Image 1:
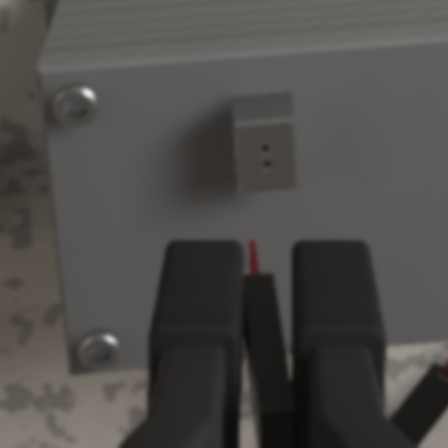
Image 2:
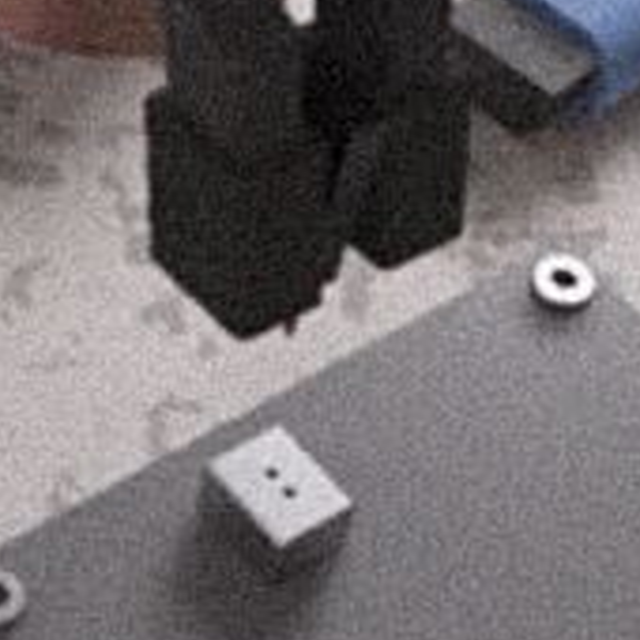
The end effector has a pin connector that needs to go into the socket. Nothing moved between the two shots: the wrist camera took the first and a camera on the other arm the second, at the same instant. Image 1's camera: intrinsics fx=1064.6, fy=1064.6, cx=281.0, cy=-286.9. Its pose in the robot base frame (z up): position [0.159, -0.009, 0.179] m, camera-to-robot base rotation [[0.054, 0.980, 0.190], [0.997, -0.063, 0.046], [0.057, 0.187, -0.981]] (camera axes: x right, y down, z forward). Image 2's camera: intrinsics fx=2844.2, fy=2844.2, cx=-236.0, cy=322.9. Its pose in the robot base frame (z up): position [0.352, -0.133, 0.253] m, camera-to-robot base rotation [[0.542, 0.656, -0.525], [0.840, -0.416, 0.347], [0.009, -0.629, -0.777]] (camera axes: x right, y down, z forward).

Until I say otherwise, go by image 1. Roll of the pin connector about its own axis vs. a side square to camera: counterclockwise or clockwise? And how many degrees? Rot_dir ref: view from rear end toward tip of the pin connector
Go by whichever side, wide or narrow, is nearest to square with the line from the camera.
Can't tell exactly from this view: probably between 11° clockwise and 17° counterclockwise. I'd look again from closer, or from another side.

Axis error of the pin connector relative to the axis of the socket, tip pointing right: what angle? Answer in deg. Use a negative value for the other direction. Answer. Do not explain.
-4

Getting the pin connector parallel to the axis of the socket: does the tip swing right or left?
right

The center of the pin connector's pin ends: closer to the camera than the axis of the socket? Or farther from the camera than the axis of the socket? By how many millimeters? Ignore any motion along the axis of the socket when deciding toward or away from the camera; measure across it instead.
closer, 2.3 mm

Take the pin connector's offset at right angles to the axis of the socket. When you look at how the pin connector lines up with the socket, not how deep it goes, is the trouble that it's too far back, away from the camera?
No
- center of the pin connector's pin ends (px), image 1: (251, 252)
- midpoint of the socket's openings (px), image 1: (266, 157)
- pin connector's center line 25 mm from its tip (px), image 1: (275, 425)
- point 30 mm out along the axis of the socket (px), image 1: (277, 313)
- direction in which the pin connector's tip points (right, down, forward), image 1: [-0.12, -0.19, 0.98]
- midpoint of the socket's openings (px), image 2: (281, 482)
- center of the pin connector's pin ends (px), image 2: (279, 323)
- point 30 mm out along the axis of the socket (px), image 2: (335, 271)
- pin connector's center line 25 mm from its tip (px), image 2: (343, 117)
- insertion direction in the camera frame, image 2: [-0.01, 0.63, 0.78]
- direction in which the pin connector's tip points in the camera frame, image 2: [-0.06, 0.65, 0.75]
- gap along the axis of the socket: 22.4 mm
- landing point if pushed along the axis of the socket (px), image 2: (242, 477)
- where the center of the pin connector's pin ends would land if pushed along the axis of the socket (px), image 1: (246, 144)

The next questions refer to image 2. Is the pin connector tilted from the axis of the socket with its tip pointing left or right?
left

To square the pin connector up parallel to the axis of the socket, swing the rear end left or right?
left
